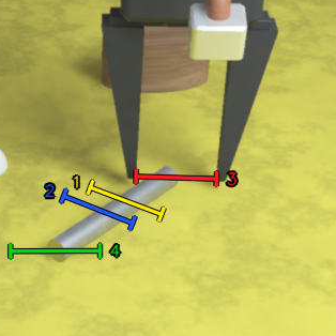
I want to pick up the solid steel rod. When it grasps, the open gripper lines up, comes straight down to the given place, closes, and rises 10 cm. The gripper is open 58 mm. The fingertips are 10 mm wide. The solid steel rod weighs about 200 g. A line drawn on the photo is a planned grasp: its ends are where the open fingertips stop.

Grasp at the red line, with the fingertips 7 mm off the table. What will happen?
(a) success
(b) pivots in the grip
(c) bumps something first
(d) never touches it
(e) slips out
e
